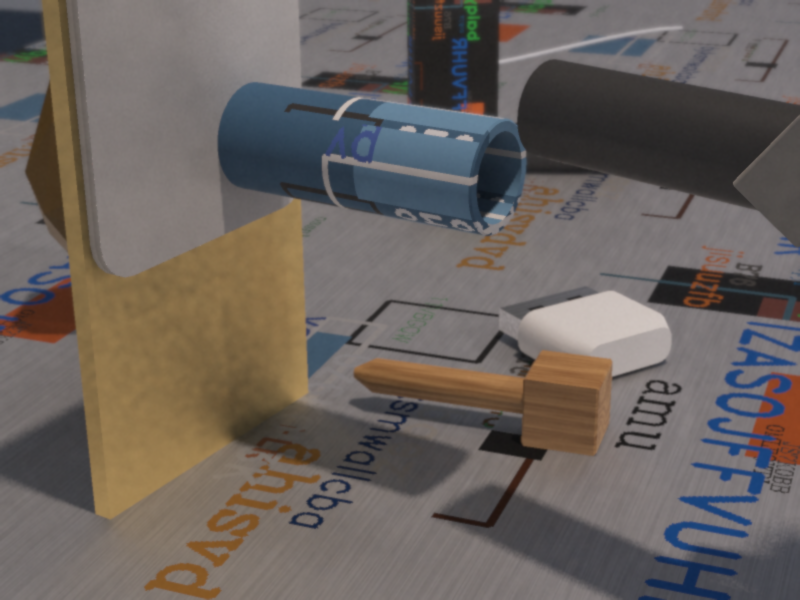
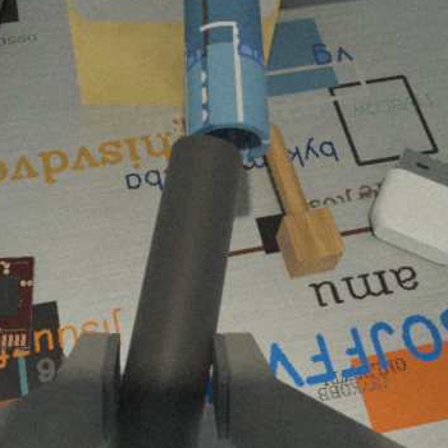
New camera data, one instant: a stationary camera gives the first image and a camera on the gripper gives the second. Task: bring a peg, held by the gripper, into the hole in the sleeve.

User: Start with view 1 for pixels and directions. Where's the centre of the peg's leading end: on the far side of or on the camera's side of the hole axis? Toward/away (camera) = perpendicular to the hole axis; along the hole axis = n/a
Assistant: Camera's side
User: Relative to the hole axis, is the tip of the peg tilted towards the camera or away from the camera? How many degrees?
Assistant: 10° away
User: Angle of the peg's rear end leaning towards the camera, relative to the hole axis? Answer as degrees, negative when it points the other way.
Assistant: 10
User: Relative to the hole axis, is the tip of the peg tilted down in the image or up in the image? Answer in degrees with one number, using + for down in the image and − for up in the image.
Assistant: -4
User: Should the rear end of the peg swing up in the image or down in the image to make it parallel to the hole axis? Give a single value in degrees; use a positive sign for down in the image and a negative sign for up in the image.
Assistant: -4
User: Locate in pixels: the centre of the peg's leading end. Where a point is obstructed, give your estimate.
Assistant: (547, 108)
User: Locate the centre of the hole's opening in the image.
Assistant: (499, 178)
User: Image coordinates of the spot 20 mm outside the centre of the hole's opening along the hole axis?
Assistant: (599, 195)
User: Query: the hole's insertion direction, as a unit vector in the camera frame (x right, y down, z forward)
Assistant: [-0.84, -0.19, 0.50]
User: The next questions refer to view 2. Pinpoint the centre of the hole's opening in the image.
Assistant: (228, 146)
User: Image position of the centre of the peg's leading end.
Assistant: (206, 155)
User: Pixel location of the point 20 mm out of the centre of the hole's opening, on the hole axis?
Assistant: (231, 215)
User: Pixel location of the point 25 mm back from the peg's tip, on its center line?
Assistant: (188, 253)
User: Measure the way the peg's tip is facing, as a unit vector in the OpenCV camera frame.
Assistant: [0.18, -0.87, 0.46]
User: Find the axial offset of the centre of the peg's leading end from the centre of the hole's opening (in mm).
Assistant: 12.8
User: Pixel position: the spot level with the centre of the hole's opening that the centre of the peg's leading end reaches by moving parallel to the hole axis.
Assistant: (205, 109)
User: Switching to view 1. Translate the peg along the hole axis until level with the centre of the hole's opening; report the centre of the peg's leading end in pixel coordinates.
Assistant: (482, 99)
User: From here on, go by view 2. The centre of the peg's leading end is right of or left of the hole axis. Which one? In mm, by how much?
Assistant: 5.3 mm left
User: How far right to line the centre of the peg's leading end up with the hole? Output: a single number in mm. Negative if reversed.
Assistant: 5.3
